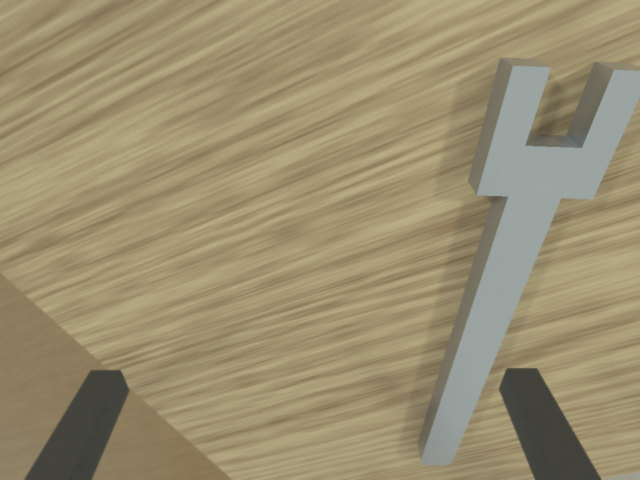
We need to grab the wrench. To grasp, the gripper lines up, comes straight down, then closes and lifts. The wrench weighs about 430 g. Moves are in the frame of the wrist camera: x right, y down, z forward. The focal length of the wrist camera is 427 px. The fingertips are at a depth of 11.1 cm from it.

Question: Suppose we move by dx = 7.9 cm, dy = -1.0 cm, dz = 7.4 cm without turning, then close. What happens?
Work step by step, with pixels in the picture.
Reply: Open fingertips: (384, 301) and (611, 299)
Their height above the table: 0.8 cm
Way in: clear.
The fingers overlap it by 0.3 cm from their tips.
Width at the pads: 1.8 cm
Once gripped, the pads press on it head-on.
Weight: about 430 g
Center of mass: (486, 308), 0.7 cm horizontally from the middle of where it's gripped
The pads can hold that.
Answer: It's held firmly, and lifts cleanly.
